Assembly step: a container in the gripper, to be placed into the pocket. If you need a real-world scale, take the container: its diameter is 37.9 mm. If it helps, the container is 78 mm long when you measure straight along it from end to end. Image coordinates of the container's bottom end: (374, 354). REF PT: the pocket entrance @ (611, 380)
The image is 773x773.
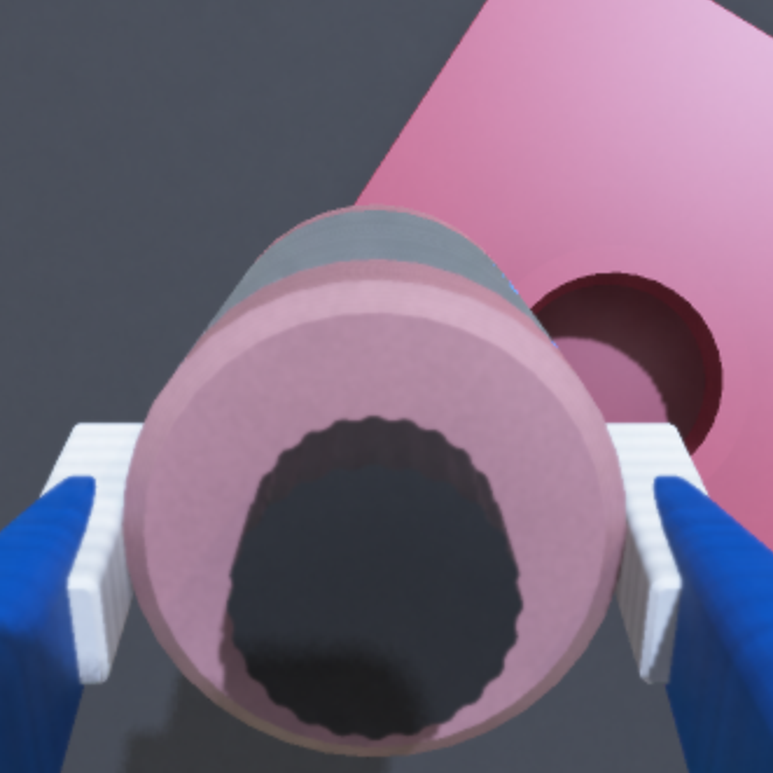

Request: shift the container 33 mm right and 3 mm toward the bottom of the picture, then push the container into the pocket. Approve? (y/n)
No. Swing the container's tail end 8° left and 13° toward the top of the picture, pivoting on its leading end. Then make that move, and slide it straight in.

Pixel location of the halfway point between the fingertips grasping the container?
(374, 467)

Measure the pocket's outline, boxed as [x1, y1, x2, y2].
[502, 272, 722, 488]

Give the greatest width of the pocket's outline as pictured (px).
220

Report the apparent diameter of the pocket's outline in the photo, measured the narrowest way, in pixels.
215

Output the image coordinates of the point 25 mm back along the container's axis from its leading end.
(374, 402)

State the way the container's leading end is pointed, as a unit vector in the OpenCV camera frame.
[0.00, -0.25, 0.97]

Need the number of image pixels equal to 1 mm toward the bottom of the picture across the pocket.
5.3

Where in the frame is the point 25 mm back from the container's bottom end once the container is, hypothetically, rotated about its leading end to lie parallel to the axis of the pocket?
(338, 349)

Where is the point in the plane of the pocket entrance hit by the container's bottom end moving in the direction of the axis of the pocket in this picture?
(438, 364)

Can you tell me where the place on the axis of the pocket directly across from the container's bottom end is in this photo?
(637, 380)

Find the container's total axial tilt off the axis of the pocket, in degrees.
16
